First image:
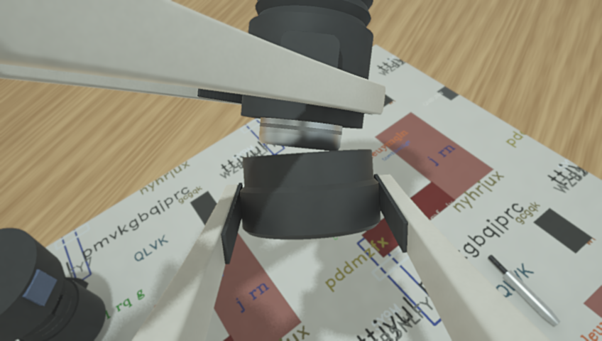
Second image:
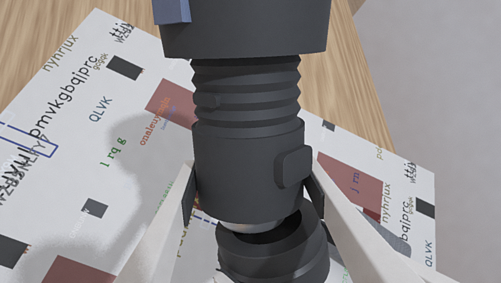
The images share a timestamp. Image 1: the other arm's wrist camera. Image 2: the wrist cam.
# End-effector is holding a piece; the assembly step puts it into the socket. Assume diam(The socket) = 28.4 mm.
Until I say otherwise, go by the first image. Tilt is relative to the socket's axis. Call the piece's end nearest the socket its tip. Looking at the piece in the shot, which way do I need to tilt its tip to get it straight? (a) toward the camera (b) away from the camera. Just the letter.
a
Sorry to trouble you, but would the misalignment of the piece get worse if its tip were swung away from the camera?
Yes
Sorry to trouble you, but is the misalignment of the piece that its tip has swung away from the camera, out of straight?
Yes
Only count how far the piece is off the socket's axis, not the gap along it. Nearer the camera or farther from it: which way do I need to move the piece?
Nearer the camera.
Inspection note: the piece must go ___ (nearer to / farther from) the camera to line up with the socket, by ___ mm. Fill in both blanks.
Nearer to, 5 mm
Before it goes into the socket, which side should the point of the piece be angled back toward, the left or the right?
It should be angled back toward the right.
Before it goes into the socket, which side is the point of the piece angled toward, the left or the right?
It's angled toward the left.
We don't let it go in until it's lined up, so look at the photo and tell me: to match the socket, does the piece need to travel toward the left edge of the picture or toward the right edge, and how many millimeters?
Toward the right edge, 2 mm
